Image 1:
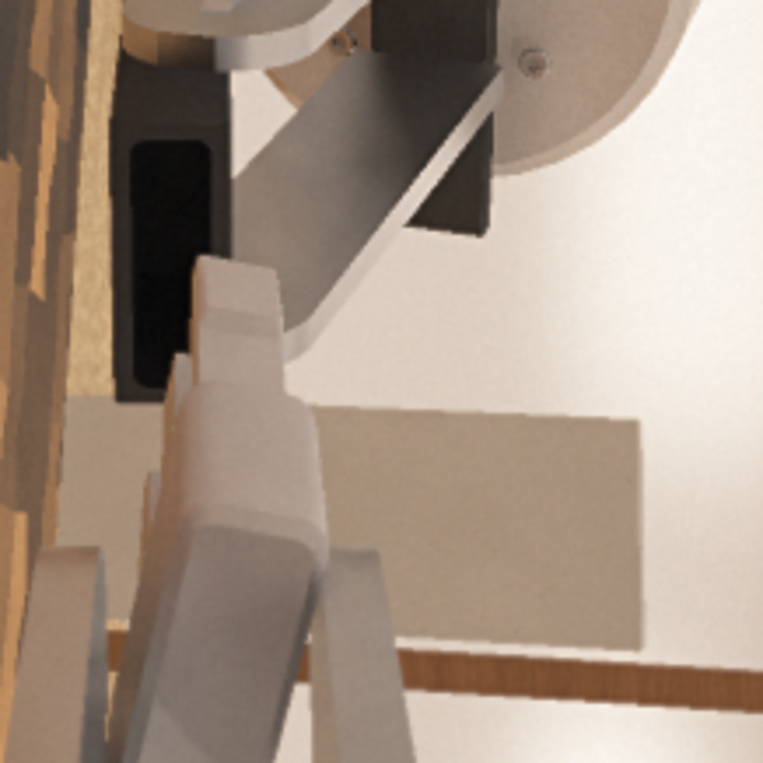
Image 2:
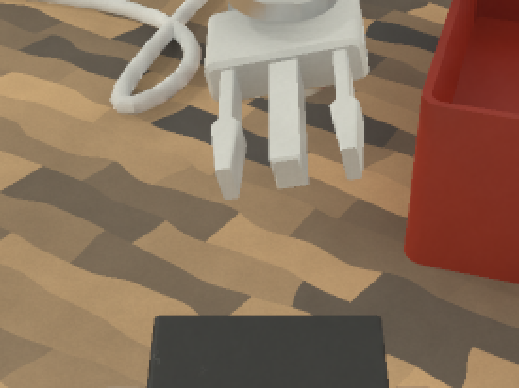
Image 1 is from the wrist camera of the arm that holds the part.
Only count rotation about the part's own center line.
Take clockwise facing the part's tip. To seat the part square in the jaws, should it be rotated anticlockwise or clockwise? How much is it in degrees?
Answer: 12° clockwise
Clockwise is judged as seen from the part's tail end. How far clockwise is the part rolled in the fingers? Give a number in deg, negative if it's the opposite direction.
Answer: 12
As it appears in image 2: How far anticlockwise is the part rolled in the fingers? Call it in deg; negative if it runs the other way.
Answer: 12
